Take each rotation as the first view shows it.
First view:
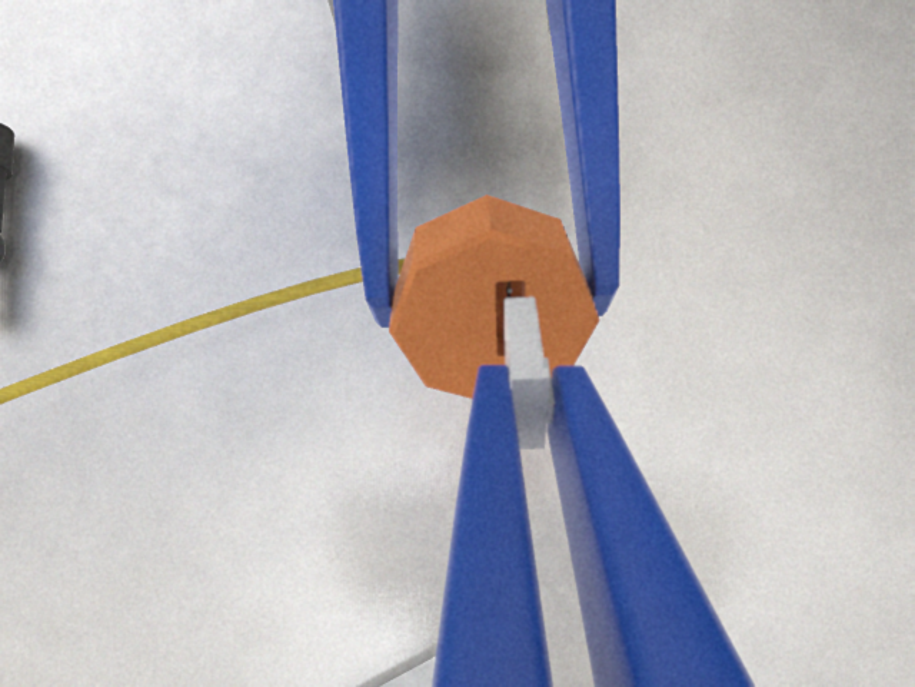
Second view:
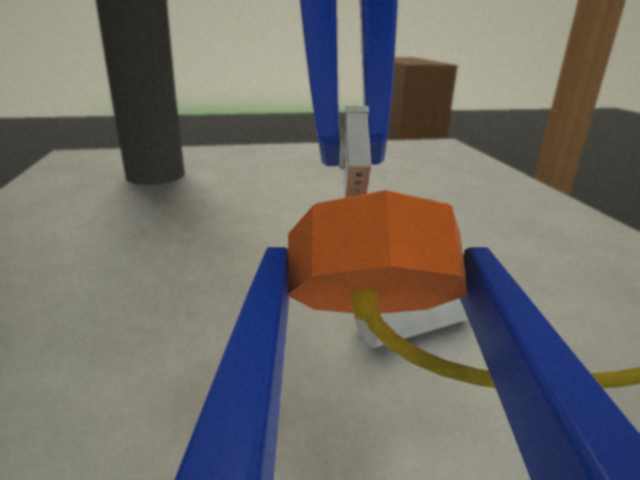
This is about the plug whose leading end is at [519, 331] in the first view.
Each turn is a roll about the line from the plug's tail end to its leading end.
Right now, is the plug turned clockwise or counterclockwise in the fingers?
counterclockwise
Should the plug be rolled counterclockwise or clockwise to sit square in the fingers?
clockwise
